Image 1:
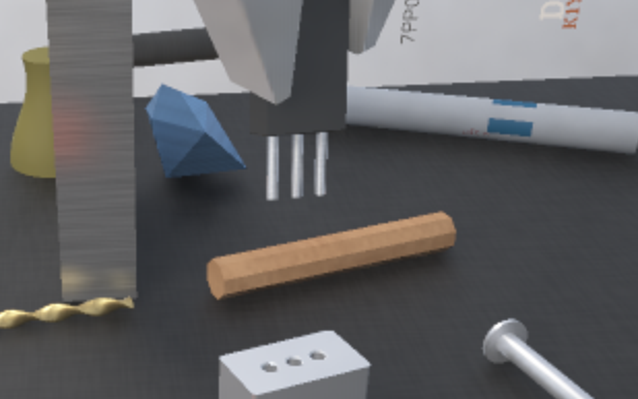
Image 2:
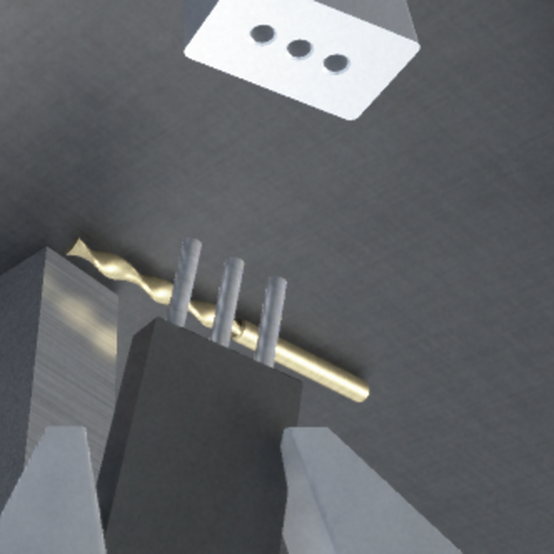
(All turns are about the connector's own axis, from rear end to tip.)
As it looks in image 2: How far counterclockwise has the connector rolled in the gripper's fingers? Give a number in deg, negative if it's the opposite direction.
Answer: -15
